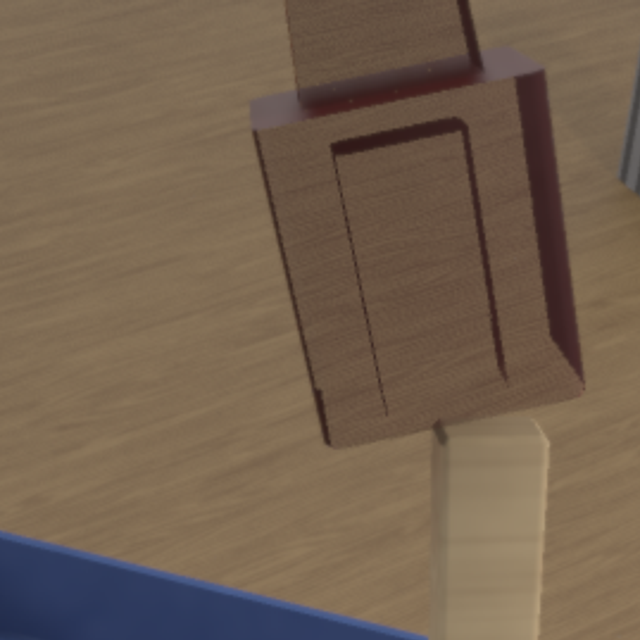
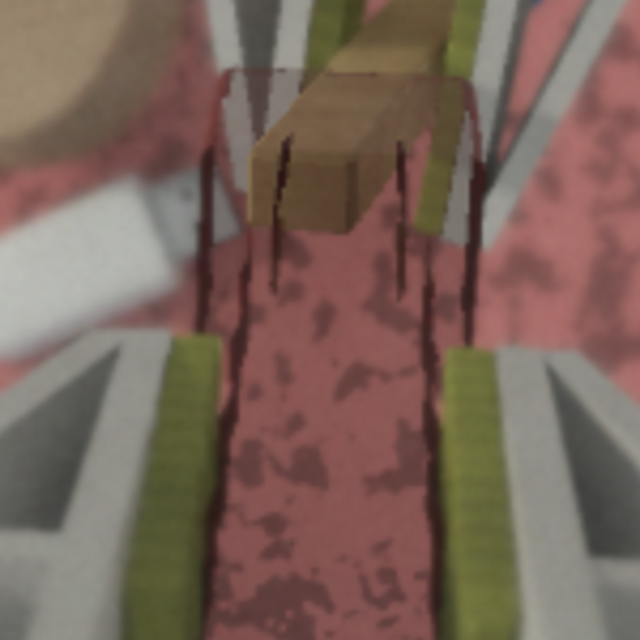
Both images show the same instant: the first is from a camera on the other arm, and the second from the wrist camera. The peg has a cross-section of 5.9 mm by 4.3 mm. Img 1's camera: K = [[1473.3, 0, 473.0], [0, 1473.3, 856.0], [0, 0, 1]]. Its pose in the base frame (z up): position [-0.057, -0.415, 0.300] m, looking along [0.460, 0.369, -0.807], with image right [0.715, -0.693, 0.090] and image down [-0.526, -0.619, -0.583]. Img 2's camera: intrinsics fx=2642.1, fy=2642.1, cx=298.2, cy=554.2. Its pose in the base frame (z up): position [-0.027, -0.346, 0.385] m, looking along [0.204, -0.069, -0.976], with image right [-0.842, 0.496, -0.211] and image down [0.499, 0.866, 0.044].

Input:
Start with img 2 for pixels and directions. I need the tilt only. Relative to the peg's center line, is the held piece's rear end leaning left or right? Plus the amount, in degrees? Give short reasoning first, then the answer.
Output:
Leading end at (342, 180)
50 mm back along its center line: (321, 608)
If it were straight, that would be at (31, 589)
The difference has a component of 282.9 px right
At about 28.38 px/mm, that's 282.9 / 28.38 = 10.0 mm
Its rear end leans asin(10.0 / 50) = 12° that way, so its leading end points left
Answer: Right, 12 degrees
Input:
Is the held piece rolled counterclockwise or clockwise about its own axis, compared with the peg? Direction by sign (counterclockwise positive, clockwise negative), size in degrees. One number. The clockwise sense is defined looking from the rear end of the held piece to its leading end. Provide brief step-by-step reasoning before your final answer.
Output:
Across its leading end, its midline runs from (214, 174) to (469, 186)
Matched to the peg, that would run from (214, 178) to (469, 183)
So it's rolled about 2° clockwise
Answer: -2
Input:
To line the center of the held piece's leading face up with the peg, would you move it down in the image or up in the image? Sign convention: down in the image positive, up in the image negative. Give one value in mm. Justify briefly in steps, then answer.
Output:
Leading end at (342, 180), peg at (299, 194)
Gap along the axis ≈ 2.3 mm
Pushed straight on, it lands at (351, 168)
Its miss has a component of 29.1 px up in the image
Scale that way ≈ 18.57 px/mm
Offset = 29.1 / 18.57 = 1.6 mm
Answer: 1.6
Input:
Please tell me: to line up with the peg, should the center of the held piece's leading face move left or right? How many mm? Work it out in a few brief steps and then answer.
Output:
Leading end at (342, 180), peg at (299, 194)
Gap along the axis ≈ 2.3 mm
Pushed straight on, it lands at (351, 168)
Its miss has a component of 52.1 px right
Scale that way ≈ 18.77 px/mm
Offset = 52.1 / 18.77 = 2.8 mm
Answer: Left, 2.8 mm
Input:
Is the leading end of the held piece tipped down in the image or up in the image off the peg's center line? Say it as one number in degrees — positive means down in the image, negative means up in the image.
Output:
0
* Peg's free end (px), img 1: (489, 426)
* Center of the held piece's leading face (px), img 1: (444, 392)
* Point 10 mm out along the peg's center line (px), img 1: (496, 226)
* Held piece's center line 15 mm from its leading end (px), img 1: (385, 70)
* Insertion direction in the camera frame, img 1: [-0.03, 0.84, 0.54]
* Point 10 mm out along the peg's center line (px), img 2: (252, 252)
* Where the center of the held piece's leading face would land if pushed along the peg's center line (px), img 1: (443, 436)
